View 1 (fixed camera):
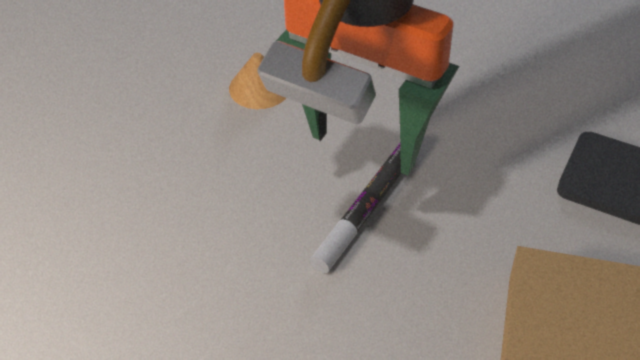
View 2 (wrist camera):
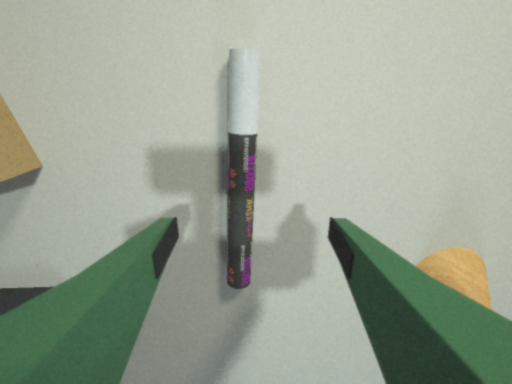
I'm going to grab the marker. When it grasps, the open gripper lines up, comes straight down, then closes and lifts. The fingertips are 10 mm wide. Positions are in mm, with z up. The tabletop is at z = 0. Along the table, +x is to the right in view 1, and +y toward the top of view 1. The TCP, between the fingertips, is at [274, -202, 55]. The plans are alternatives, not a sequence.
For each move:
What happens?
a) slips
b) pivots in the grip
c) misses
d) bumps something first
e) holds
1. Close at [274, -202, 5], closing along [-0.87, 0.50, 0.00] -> e
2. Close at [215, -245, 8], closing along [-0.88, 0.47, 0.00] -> d
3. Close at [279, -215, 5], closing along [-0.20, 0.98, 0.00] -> e
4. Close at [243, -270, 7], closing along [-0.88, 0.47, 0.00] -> e
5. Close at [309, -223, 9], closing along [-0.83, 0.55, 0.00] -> d
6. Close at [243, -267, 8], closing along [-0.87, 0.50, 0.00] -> e
